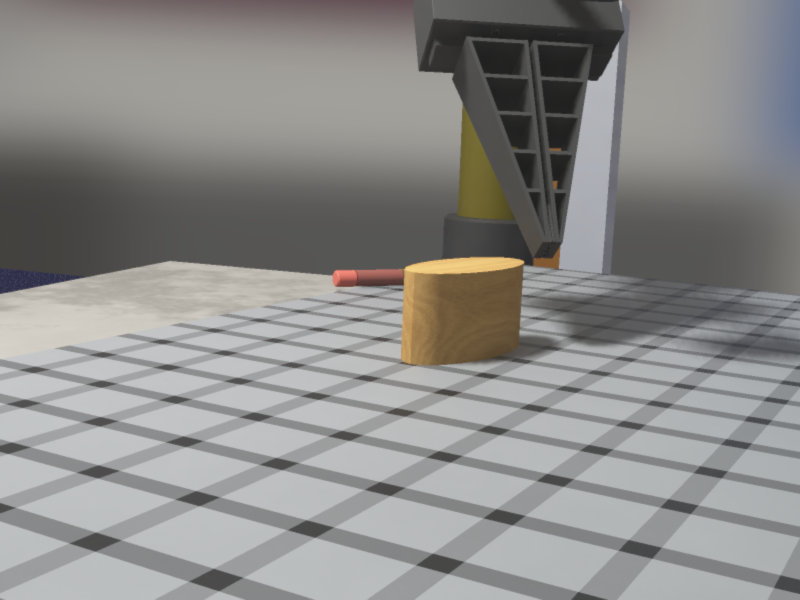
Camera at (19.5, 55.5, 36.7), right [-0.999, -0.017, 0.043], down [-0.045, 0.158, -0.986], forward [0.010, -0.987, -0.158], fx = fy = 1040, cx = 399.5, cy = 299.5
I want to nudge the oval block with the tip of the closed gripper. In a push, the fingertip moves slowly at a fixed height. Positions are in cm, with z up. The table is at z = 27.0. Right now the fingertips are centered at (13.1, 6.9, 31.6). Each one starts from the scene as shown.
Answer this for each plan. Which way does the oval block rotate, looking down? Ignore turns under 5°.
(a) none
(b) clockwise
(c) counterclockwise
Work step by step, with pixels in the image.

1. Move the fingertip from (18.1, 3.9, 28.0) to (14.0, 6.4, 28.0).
Center of mass: (464, 307)
Path: (436, 309) to (522, 322)
Looking along the push, its line passes 3.5 cm left of the center of mass.
Pushing on the left turns it clockwise.
Answer: b

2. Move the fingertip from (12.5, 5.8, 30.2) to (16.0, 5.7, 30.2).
Center of mass: (464, 307)
Path: (555, 276) to (482, 273)
Looking along the push, its line passes 3.1 cm right of the center of mass.
Pushing on the right turns it counterclockwise.
Answer: c

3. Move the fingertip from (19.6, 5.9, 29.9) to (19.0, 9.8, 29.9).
Center of mass: (464, 307)
Path: (408, 276) to (420, 288)
Looking along the push, its line passes 2.2 cm right of the center of mass.
Pushing on the right turns it counterclockwise.
Answer: c

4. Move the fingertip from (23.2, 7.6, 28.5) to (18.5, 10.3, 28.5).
Center of mass: (464, 307)
Path: (329, 307) to (431, 322)
Looking along the push, its line passes 2.1 cm right of the center of mass.
Pushing on the right turns it counterclockwise.
Answer: c

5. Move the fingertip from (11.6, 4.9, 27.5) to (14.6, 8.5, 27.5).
Center of mass: (464, 307)
Path: (568, 328) to (515, 339)
Looking along the push, its line passes 1.7 cm left of the center of mass.
The fingertip meets that side 66° from head-on, so it slides along it, and the force ends up near the center of mass.
Answer: a

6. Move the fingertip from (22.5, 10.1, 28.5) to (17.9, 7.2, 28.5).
Center of mass: (464, 307)
Path: (341, 317) to (442, 311)
Looking along the push, its line passes 1.9 cm left of the center of mass.
Pushing on the left turns it clockwise.
Answer: b
